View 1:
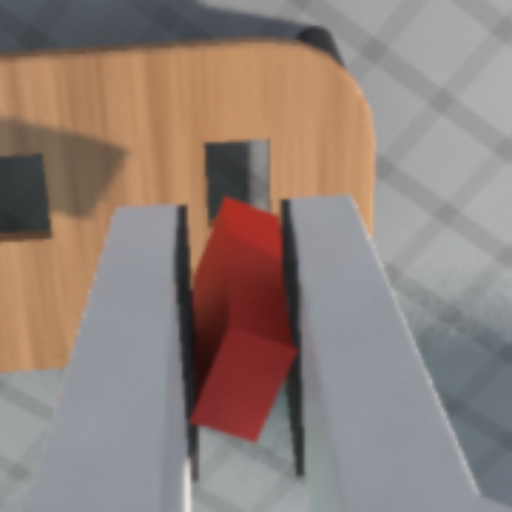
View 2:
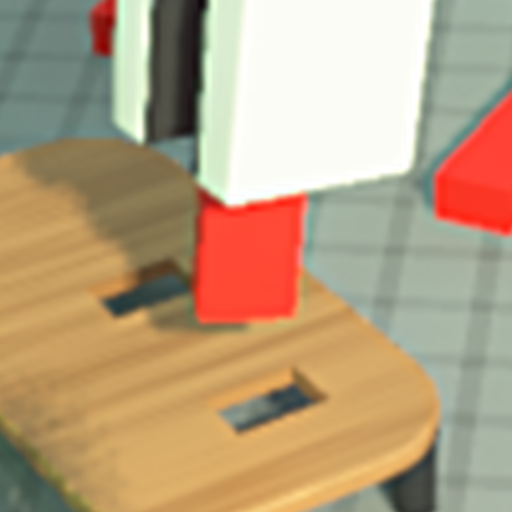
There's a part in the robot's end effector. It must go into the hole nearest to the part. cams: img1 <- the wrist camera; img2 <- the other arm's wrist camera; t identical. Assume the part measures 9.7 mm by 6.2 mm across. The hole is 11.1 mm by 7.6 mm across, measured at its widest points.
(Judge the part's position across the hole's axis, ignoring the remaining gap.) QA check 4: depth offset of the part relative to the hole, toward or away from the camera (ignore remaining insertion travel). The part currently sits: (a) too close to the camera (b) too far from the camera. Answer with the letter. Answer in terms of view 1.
b
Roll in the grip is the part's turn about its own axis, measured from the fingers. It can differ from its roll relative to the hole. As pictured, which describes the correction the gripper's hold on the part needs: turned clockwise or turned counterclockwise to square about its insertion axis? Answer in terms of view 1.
It needs to be turned counterclockwise.
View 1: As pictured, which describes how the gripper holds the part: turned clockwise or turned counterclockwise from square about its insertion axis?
It's held turned clockwise from square.
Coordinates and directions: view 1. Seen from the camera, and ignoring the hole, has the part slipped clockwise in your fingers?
Yes
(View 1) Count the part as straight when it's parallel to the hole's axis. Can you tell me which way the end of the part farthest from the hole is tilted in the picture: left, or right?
Left
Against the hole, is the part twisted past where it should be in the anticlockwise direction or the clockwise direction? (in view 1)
clockwise
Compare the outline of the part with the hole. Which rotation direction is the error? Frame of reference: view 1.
Clockwise
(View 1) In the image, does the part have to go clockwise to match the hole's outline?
No.
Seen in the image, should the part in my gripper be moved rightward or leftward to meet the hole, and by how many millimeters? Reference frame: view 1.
Rightward, 1 mm
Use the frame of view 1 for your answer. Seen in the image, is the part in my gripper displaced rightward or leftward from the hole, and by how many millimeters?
Leftward, 1 mm
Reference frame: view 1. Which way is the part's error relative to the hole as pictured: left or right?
Left
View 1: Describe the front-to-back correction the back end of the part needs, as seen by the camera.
Leaning away from the camera
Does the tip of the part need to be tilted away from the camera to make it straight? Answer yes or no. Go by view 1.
no
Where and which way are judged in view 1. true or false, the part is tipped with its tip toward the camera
false
